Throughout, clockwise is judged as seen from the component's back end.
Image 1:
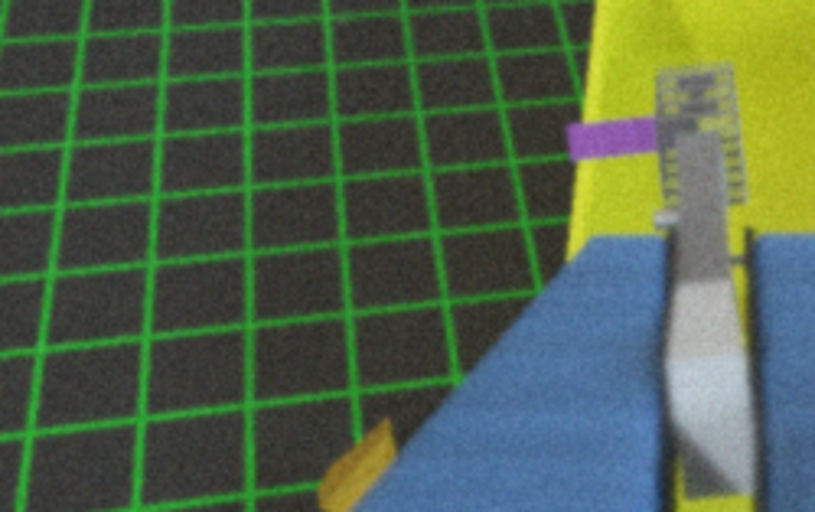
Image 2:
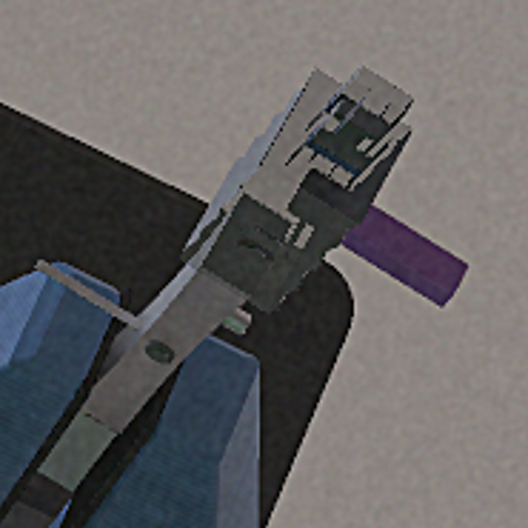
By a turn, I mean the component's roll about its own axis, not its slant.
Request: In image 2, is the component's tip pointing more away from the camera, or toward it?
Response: Toward
